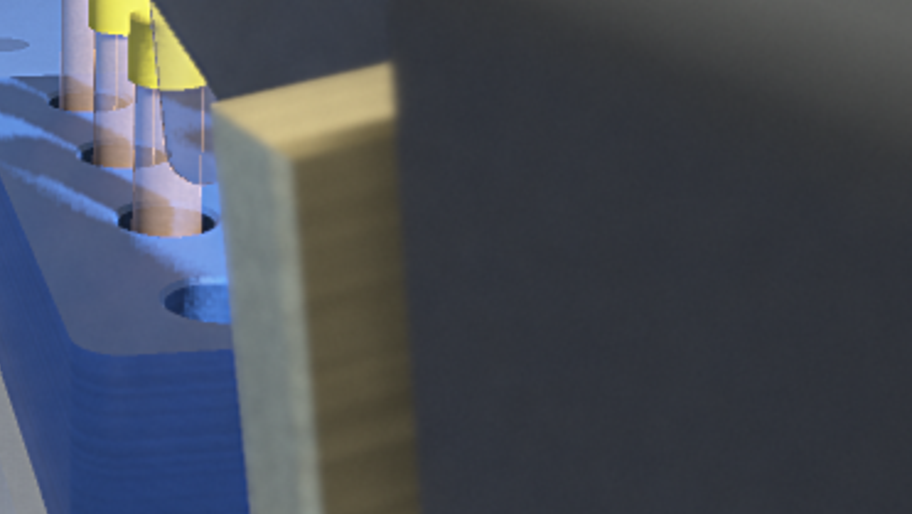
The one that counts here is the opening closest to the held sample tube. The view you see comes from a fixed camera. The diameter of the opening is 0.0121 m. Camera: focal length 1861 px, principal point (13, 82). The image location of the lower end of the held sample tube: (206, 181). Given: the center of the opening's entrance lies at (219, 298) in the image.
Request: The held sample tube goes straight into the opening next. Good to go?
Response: No. Swing the held sample tube's tail end 6.9° right and 3.0° farther from the camera, pivoting on its lower end. Shift the held sample tube 1.8 mm right and 2.9 mm closer to the camera. Then push it straight in.
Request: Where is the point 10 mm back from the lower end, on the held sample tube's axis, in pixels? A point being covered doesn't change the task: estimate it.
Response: (198, 95)
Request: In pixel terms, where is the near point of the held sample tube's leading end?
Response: (206, 188)
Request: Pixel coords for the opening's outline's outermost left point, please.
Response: (164, 296)
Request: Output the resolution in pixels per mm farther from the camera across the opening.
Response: 3.5
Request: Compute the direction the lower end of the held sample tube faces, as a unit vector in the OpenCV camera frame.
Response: [0.13, 0.94, 0.31]
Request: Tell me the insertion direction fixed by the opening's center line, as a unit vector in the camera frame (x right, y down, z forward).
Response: [0.00, 0.96, 0.27]
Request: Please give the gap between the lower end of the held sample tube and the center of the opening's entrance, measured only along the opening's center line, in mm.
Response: 12.5 mm
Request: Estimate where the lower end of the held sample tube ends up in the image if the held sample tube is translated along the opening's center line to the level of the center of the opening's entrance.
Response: (203, 288)
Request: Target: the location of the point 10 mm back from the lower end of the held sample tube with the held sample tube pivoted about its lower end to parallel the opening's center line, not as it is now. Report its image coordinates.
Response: (209, 94)
